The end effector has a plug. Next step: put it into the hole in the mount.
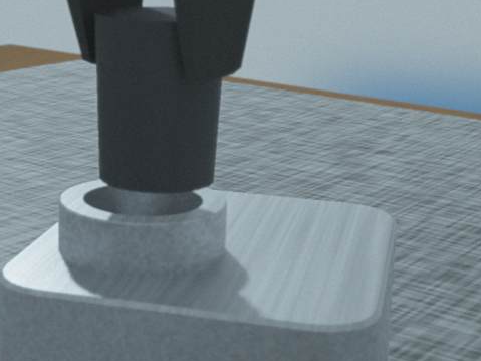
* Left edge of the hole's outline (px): [82, 197]
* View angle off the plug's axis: 75 deg
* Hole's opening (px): [142, 198]
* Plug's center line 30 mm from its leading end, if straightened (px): [160, 32]
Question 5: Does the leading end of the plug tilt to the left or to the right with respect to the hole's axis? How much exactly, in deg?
0 deg
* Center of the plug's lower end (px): [156, 178]
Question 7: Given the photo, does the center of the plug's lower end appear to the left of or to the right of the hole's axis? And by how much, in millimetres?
Right, 3 mm
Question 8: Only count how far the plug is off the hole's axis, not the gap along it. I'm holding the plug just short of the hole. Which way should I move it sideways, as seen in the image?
Left.
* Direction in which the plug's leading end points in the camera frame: [-0.02, 0.99, 0.17]
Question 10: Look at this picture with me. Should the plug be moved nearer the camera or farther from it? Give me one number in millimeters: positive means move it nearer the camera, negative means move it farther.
-6 mm
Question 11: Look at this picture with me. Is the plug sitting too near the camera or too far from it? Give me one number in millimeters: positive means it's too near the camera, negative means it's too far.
+6 mm
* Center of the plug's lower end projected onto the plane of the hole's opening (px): [155, 207]
